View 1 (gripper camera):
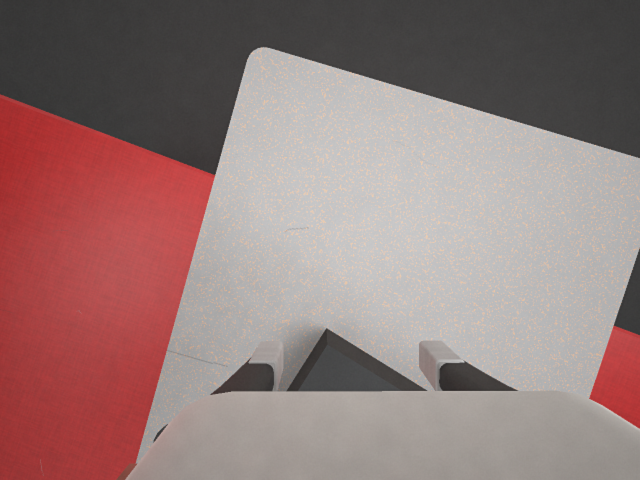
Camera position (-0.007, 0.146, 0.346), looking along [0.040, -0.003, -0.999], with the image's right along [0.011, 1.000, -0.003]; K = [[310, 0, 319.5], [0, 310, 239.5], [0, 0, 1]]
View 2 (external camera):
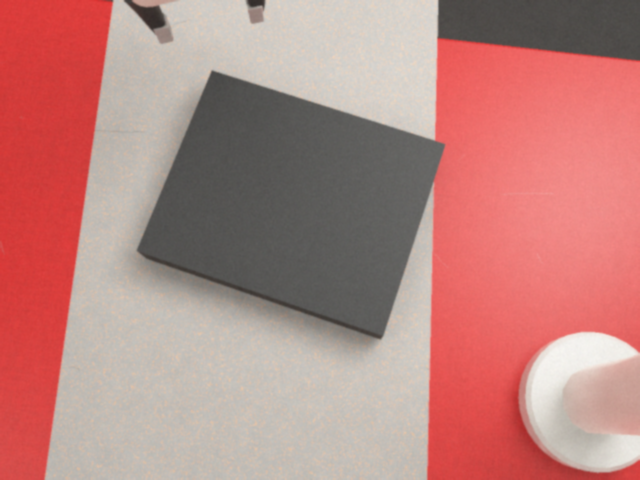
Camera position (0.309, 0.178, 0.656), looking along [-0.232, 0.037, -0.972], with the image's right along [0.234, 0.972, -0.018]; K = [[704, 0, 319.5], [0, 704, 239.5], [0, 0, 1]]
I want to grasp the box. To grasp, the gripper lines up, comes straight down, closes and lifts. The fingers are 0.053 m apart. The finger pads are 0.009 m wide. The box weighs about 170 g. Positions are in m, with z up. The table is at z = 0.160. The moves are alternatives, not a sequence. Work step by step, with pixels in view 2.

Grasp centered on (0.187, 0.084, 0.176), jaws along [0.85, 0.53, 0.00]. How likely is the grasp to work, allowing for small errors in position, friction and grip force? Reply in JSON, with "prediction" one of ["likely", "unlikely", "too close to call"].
Open fingertips: (135, 242) and (187, 293)
Their height above the table: 0.016 m
Way in: clear.
The fingers overlap it by 0.011 m from their tips.
They meet a corner or a slope.
That's too steep for friction to hold.
Answer: {"prediction": "unlikely"}

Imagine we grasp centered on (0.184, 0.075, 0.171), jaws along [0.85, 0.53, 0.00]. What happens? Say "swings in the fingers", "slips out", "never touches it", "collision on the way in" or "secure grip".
Open fingertips: (125, 241) and (175, 292)
Their height above the table: 0.011 m
Way in: clear.
The fingers overlap it by 0.016 m from their tips.
They meet a corner or a slope.
That's too steep for friction to hold.
Answer: slips out
